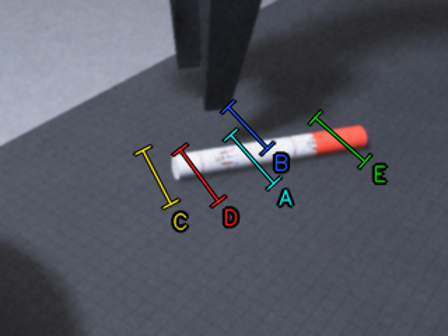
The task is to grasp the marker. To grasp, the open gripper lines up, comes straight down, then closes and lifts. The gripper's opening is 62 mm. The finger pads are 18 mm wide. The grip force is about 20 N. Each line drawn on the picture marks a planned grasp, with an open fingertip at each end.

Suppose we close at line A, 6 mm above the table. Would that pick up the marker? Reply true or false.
true
